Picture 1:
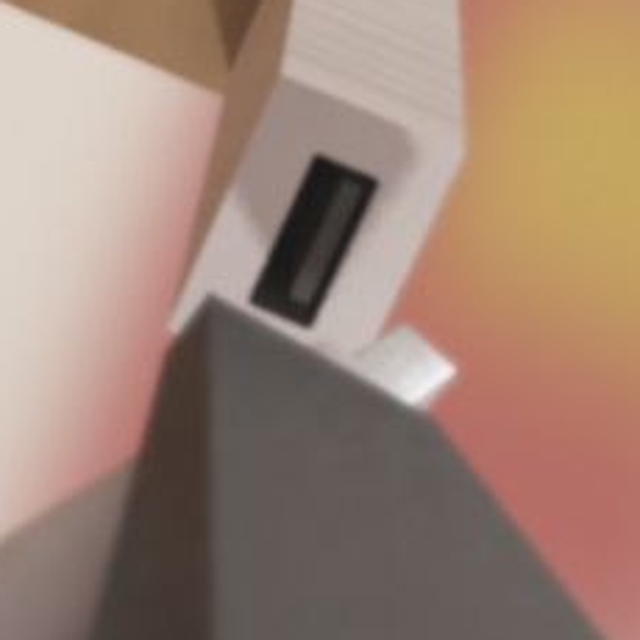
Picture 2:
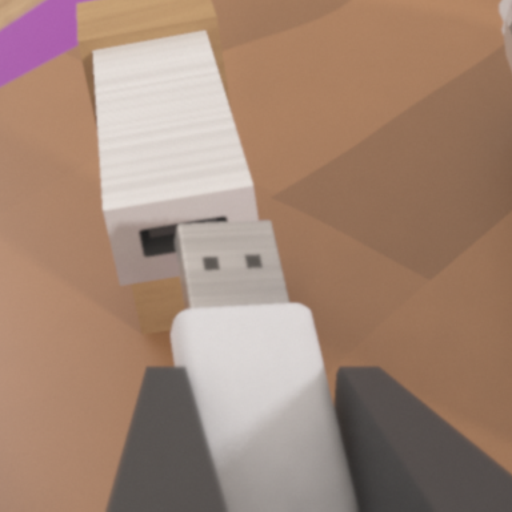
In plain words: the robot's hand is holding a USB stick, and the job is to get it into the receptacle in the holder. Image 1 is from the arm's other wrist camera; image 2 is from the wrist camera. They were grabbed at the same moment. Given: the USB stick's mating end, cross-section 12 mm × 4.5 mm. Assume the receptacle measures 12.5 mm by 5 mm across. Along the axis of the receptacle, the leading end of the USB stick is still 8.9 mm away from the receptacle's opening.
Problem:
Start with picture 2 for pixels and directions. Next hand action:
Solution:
Tilt the USB stick's back end 24° toward the viewer, pivoting on its tip. Turn it 11° anticlockwise, as seen from its back end. Shift the USB stick 5.0 mm to the left and 7.0 mm away from the viewer. Then slide it straight in.

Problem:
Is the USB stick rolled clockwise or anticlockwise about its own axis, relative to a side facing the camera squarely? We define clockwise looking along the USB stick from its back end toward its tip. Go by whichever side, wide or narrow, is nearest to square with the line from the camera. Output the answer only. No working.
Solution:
clockwise

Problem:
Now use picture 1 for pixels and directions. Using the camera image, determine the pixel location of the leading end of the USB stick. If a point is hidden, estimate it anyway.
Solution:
(378, 410)

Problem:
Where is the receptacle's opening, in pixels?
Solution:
(312, 242)

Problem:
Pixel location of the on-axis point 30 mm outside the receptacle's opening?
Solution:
(285, 486)

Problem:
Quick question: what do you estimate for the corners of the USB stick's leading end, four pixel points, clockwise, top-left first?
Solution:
(404, 319), (457, 370), (352, 499), (302, 448)

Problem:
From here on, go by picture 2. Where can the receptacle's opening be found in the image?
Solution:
(184, 236)

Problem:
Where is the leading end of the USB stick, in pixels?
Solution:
(222, 229)

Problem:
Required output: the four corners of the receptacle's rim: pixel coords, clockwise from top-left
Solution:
(138, 229), (226, 215), (231, 243), (143, 258)

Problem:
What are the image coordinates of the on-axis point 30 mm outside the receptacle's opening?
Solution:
(215, 403)

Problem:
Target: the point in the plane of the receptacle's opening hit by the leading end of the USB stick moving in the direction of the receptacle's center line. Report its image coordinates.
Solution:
(212, 189)

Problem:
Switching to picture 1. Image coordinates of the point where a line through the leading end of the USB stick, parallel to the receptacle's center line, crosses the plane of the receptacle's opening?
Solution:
(381, 342)

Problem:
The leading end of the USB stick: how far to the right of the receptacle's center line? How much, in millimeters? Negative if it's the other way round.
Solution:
5.1

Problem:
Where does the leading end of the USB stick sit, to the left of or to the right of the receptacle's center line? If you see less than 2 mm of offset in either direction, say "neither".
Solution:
right

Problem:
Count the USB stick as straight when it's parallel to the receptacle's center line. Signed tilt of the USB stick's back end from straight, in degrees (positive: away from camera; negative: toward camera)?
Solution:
-10°

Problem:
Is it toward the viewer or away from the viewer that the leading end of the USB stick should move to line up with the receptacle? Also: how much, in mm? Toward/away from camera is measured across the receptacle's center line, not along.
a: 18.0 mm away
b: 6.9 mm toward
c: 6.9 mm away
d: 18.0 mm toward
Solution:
b

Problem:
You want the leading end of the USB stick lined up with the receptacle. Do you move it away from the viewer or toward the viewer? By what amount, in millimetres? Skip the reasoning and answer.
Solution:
toward, 6.9 mm
